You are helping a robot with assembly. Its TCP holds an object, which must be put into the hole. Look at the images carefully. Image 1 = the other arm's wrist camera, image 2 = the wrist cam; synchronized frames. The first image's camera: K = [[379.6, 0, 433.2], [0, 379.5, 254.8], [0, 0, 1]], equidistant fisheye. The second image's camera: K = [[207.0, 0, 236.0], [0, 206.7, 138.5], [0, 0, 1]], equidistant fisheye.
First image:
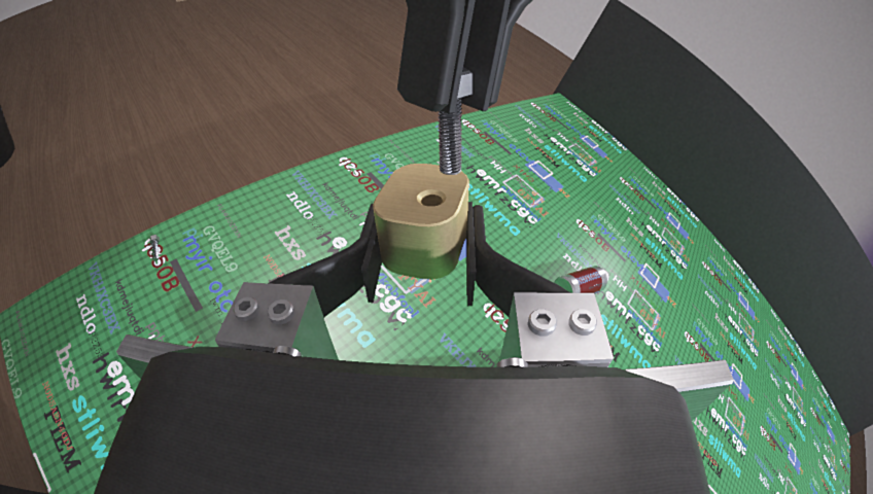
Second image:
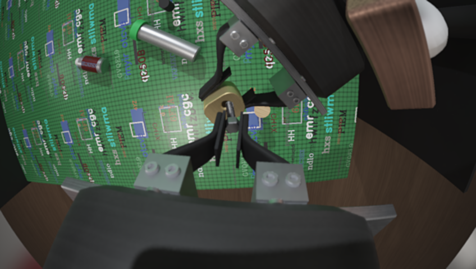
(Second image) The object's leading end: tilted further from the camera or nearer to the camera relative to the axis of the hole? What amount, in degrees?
3° nearer

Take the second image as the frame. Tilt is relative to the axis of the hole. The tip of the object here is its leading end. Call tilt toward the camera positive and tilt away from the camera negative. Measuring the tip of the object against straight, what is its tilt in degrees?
+3°

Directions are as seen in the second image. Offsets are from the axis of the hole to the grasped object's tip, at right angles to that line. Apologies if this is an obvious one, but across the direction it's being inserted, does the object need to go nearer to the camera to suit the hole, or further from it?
further

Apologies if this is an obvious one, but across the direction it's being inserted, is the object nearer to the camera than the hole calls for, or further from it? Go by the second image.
nearer

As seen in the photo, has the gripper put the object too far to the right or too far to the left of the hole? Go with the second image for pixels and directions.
It has put it too far to the right.

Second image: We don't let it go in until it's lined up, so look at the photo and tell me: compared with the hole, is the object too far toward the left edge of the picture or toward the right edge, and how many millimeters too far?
Toward the right edge, 2.6 mm

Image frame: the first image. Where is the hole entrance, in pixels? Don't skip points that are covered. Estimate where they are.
[431, 197]

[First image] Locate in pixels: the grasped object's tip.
[450, 170]

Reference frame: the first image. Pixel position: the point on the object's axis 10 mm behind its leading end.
[450, 128]

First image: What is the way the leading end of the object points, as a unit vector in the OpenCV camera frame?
[0.03, 0.76, 0.65]

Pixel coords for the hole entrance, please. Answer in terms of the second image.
[225, 105]

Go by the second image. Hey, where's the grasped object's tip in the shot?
[229, 104]

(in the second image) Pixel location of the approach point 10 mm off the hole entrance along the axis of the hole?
[227, 113]

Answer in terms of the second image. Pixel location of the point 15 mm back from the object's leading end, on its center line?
[231, 119]

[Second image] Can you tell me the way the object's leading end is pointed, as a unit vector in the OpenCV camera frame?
[-0.11, -0.70, 0.71]

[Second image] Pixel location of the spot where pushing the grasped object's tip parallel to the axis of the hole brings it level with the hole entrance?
[227, 94]

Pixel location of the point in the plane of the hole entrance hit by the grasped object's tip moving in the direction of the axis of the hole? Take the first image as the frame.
[450, 213]
